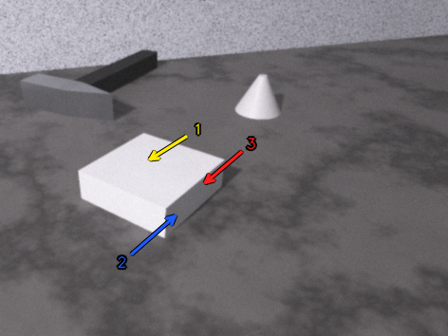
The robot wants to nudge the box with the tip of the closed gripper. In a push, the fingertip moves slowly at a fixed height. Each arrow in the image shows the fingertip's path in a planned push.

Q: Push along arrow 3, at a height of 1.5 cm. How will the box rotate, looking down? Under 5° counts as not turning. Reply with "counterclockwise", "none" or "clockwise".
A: clockwise
